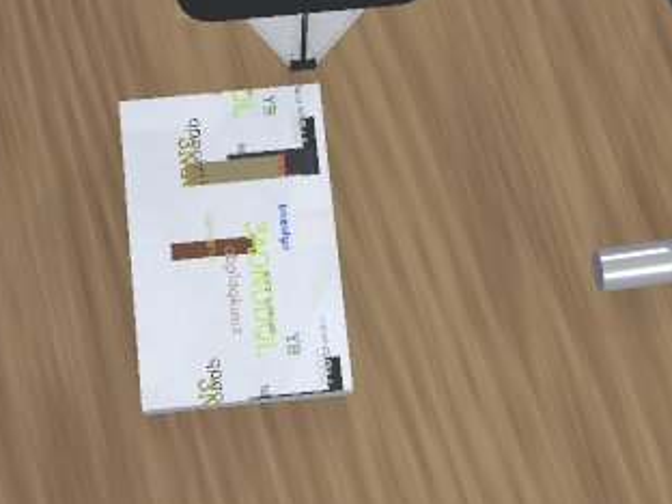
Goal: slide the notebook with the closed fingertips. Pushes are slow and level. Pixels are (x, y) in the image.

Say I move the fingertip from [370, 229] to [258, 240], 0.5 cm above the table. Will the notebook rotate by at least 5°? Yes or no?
No
